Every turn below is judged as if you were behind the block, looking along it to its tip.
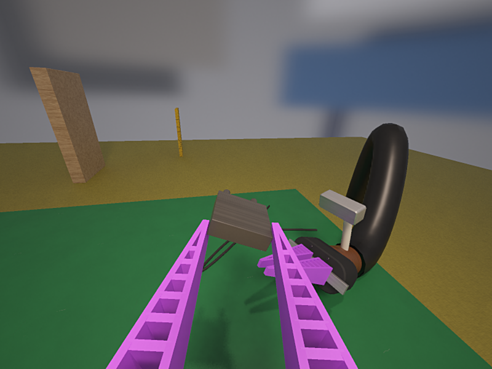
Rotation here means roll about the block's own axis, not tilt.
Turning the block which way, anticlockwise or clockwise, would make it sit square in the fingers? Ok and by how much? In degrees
18° anticlockwise
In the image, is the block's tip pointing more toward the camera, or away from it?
Away
